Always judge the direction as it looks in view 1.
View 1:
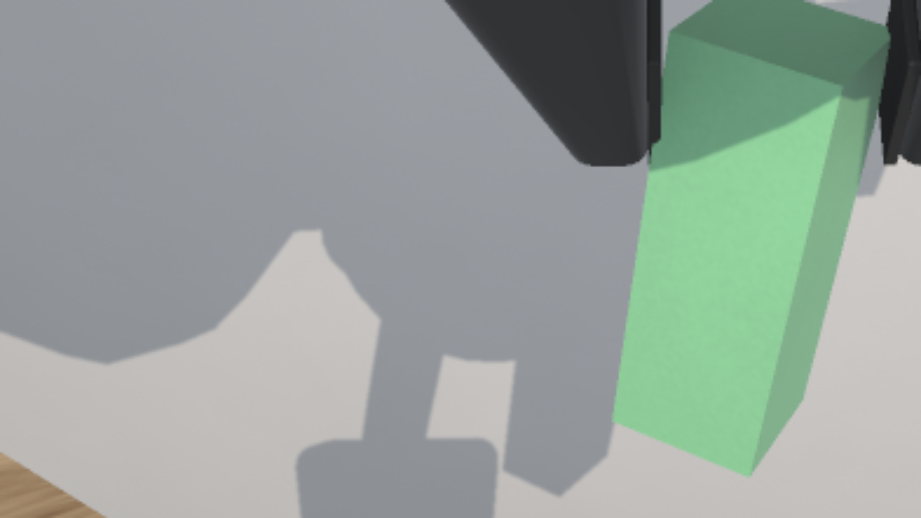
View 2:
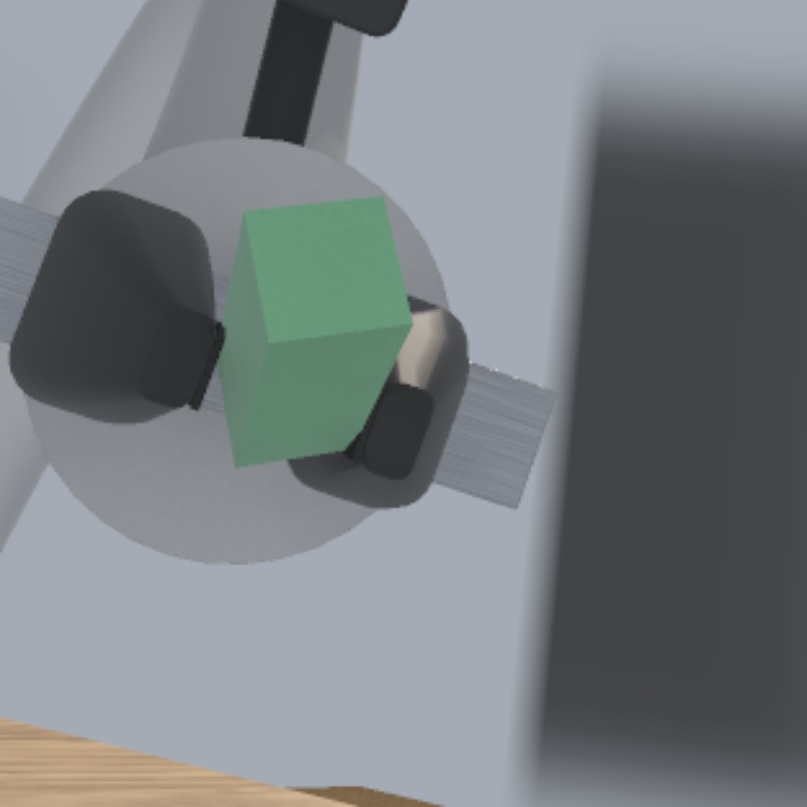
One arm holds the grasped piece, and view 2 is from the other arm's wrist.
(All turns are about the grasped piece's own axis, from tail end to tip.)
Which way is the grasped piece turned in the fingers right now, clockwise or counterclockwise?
clockwise
